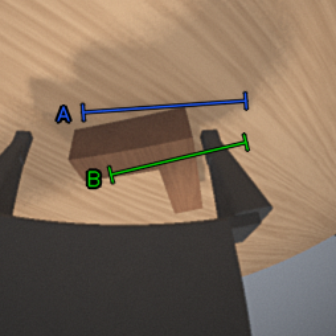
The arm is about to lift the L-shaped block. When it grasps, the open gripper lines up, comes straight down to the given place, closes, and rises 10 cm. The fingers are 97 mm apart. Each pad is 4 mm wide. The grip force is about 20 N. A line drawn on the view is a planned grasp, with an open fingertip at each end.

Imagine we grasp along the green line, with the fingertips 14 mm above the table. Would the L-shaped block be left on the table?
No.
